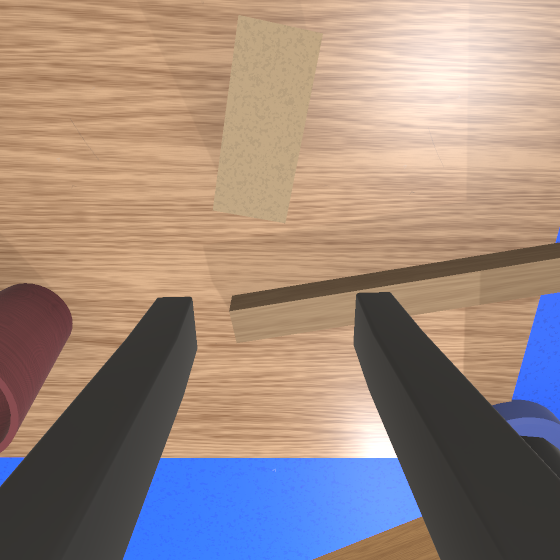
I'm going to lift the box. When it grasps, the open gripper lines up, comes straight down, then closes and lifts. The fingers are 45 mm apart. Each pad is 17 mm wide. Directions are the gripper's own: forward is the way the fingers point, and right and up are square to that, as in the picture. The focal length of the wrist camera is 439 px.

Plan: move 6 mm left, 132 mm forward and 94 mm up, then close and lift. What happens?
It slips out as the fingers close.

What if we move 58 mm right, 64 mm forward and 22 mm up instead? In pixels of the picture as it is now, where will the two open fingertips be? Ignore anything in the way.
(360, 194) and (472, 192)

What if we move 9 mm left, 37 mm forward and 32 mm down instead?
(195, 352) and (311, 349)
